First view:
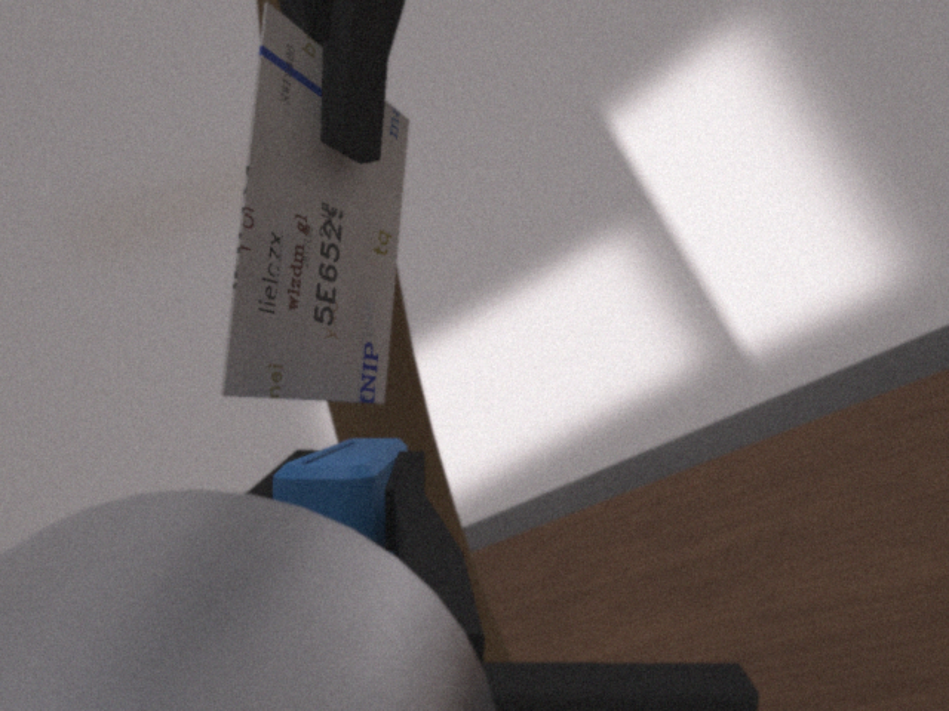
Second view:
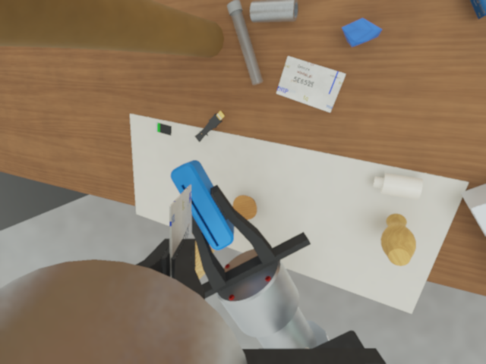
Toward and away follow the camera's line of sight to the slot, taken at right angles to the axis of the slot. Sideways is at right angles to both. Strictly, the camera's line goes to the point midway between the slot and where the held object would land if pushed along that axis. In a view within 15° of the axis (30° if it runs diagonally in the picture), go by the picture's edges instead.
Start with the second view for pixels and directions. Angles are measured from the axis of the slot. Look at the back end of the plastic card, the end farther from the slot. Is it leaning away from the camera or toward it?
Toward it
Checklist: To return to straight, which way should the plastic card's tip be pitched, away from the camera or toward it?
The tip should be pitched 3° toward the camera.
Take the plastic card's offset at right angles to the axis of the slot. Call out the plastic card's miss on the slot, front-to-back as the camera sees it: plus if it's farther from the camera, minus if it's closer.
+3.1 mm
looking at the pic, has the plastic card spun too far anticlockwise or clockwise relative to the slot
clockwise
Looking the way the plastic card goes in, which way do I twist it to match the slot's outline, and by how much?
Counterclockwise, 29°
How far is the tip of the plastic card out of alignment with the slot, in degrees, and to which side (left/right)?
2 degrees, left
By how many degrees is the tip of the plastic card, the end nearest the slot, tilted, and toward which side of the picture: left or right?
2° to the left
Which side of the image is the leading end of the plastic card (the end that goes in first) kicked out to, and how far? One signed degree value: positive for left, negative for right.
2°
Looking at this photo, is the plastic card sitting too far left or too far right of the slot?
It's sitting too far left.
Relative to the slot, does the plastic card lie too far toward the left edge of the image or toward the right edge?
It lies too far toward the left edge.
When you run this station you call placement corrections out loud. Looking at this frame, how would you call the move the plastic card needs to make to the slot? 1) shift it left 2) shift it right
2
